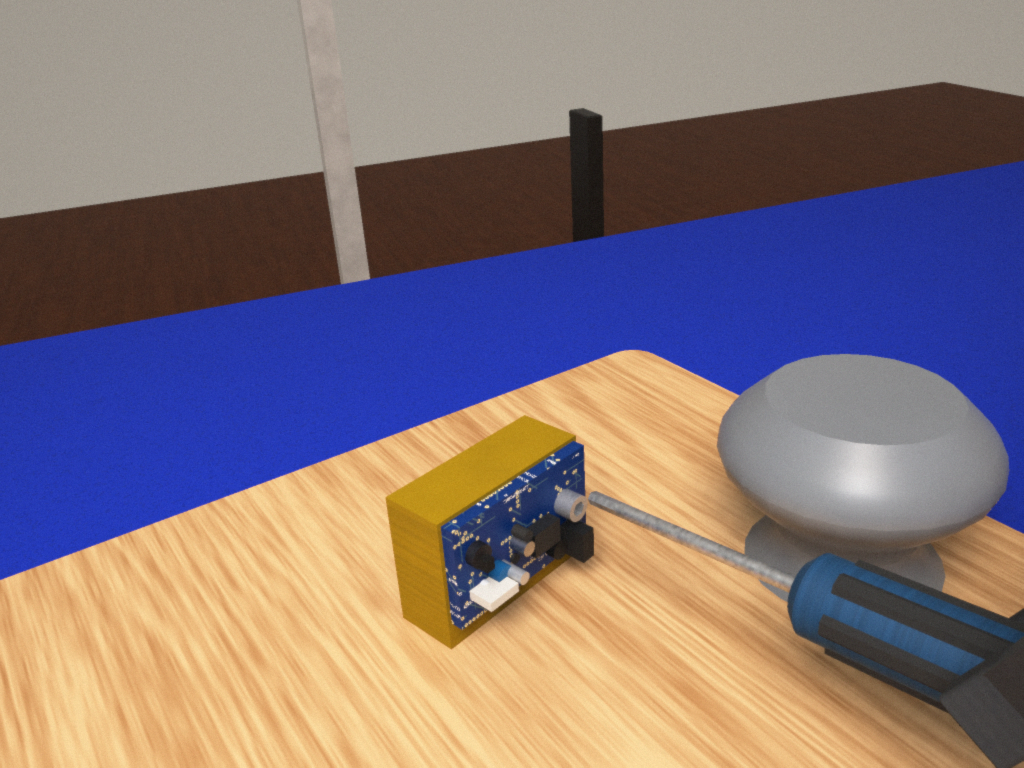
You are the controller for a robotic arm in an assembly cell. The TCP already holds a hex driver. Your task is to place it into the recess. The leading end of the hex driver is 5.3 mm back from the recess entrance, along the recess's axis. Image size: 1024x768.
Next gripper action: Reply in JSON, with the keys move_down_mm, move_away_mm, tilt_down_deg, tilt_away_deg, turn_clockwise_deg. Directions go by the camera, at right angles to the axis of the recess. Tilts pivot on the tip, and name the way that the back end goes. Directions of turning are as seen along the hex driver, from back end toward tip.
{"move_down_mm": 4.6, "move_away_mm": 4.6, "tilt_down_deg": 0, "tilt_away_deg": 5, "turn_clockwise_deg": -14}
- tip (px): (592, 497)
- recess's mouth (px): (578, 508)
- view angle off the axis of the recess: 58°
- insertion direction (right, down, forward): [-0.73, -0.28, 0.62]
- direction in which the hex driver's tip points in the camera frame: [-0.68, -0.24, 0.69]
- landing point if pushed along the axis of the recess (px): (577, 490)
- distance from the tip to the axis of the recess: 6.5 mm
